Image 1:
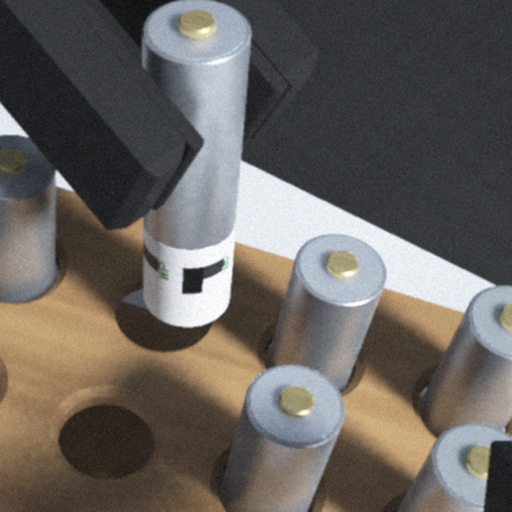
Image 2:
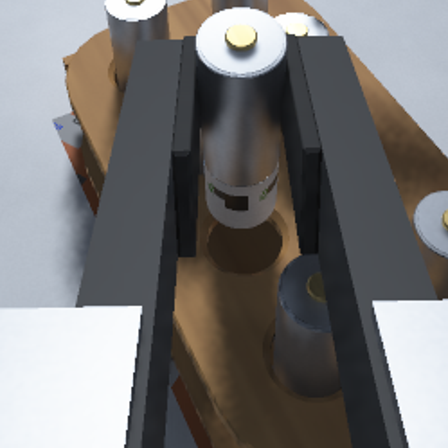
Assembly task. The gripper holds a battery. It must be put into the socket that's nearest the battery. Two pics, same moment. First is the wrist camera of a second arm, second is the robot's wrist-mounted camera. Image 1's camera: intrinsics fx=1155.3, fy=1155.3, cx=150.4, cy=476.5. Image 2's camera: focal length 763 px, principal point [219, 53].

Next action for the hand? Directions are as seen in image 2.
Tilt the battery's tail end 6° further from the camera, pivoting on its tip. Move the battery 1 mm to the right and 5 mm nearer to the camera. Then guide it straight in.
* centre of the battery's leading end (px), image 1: [186, 296]
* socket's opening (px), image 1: [160, 309]
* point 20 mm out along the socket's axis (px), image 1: [171, 229]
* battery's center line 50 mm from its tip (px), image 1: [196, 28]
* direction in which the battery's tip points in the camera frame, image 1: [0.00, 0.57, 0.82]
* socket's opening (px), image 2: [244, 236]
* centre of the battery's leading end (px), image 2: [241, 197]
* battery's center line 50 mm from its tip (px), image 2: [241, 40]
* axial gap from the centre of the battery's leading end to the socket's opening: 7 mm
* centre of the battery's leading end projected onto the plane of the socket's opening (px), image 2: [241, 217]
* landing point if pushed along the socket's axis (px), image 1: [182, 323]
